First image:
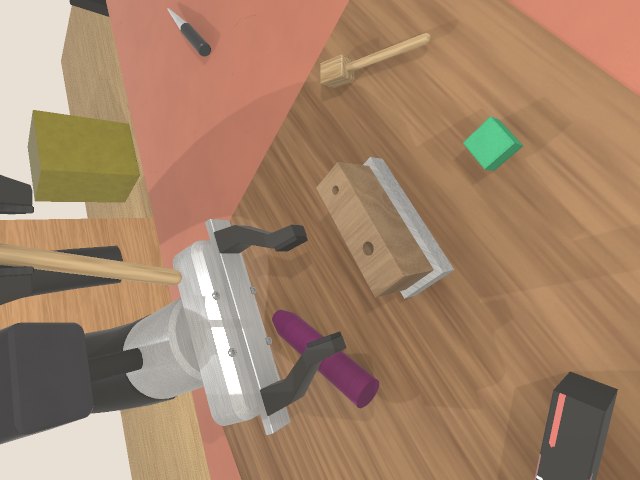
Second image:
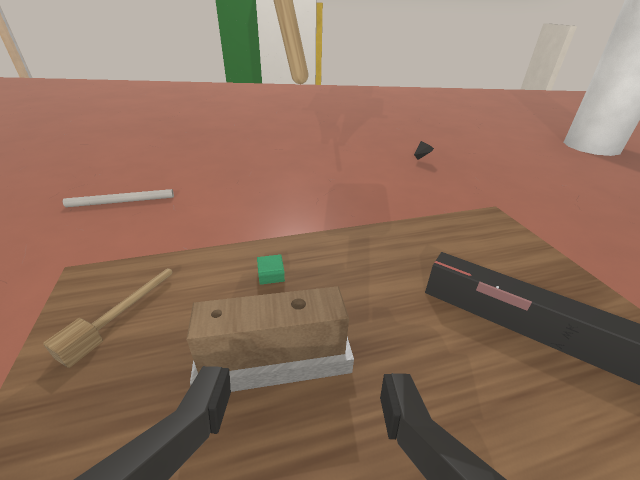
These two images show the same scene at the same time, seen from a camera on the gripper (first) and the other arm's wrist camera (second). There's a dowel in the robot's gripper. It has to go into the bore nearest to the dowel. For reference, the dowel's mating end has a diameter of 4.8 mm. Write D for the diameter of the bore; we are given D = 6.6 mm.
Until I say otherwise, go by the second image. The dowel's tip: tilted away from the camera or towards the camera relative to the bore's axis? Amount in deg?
7° towards
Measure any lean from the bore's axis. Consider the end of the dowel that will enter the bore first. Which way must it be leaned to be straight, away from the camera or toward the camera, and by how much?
Away from the camera, 7°
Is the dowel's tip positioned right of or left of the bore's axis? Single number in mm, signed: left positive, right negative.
-3
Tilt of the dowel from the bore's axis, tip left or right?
right
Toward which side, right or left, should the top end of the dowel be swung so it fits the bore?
right
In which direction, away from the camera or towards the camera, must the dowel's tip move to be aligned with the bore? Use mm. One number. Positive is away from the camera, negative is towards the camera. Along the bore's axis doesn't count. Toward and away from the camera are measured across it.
1
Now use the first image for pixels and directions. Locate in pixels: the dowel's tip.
(181,278)
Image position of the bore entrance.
(368,248)
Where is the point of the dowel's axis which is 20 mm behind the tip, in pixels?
(108,268)
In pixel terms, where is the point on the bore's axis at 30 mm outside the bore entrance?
(321,253)
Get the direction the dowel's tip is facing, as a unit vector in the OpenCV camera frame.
[0.71, 0.20, 0.67]
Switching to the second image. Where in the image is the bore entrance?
(298,303)
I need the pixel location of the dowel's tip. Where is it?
(301,83)
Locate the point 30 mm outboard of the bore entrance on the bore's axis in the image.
(297,250)
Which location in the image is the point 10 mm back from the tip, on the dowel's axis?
(292,43)
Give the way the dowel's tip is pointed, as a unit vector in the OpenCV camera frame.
[0.22, 0.85, 0.49]
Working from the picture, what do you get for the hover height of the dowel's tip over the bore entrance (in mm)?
90
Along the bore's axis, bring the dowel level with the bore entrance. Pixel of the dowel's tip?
(304,304)
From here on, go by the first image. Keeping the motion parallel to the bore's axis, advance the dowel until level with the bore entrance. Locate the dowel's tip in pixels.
(369,254)
